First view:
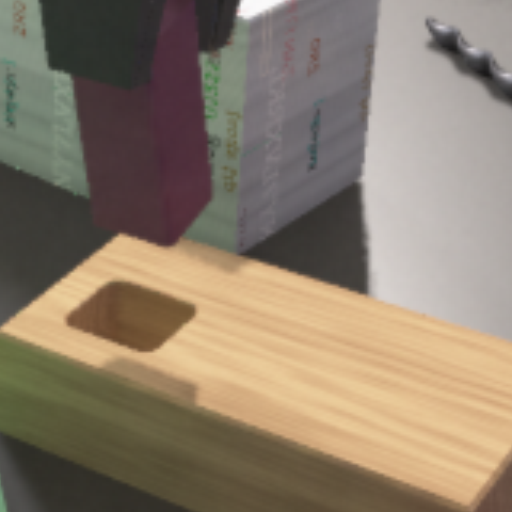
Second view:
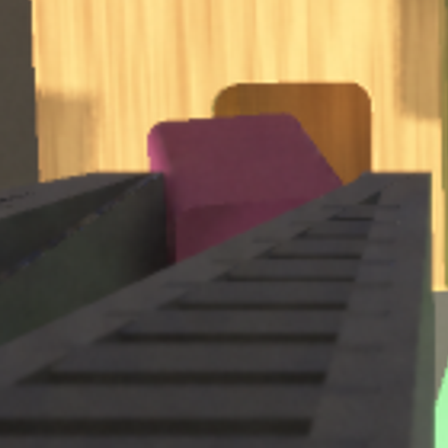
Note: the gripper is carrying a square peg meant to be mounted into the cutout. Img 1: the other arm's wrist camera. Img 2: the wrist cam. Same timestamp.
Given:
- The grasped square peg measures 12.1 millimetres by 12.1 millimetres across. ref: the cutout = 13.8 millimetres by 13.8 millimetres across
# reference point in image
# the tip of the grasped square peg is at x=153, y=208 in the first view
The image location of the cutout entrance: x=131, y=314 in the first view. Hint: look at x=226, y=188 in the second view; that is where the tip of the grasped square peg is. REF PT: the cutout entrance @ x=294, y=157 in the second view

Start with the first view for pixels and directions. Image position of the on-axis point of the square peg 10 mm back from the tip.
x=145, y=148
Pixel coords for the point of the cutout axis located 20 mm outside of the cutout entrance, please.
x=135, y=181
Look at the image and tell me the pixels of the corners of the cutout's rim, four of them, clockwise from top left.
x=58, y=322, x=113, y=277, x=203, y=307, x=150, y=355
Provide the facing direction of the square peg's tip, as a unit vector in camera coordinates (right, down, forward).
[0.19, 0.76, 0.62]
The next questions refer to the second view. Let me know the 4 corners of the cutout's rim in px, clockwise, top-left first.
x=213, y=84, x=370, y=80, x=374, y=230, x=218, y=235
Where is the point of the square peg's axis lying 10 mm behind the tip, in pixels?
x=239, y=216
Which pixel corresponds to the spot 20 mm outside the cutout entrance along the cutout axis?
x=262, y=210
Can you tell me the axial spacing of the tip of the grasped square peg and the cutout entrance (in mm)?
15 mm
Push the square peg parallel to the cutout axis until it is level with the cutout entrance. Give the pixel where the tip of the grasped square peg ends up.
x=253, y=151
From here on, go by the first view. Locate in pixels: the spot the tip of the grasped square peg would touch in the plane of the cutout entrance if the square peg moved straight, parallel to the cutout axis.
x=149, y=304
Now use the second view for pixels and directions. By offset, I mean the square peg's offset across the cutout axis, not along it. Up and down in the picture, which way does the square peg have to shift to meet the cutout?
Down
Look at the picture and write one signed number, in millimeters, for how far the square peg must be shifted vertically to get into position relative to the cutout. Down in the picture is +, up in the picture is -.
+1 mm
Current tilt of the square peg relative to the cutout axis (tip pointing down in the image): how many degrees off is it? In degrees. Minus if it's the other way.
0
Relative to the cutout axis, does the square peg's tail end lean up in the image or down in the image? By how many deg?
0°
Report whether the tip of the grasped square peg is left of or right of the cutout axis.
left
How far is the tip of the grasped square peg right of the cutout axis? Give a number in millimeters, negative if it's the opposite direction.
-4
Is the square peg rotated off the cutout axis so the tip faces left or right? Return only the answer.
left
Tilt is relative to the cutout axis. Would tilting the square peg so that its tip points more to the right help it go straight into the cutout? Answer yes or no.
yes
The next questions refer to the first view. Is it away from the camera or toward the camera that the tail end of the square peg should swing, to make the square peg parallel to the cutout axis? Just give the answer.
away
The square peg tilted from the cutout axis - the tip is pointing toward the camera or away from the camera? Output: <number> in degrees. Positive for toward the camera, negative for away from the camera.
-13
